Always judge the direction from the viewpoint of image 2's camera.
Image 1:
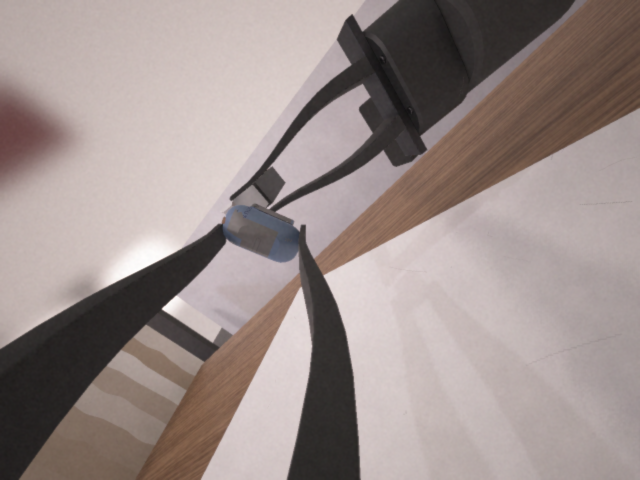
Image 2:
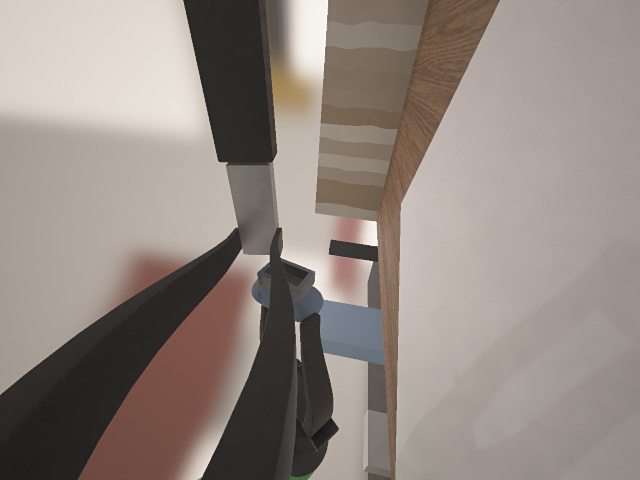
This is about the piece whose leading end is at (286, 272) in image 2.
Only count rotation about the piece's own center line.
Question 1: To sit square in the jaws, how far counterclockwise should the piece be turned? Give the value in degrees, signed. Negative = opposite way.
-24
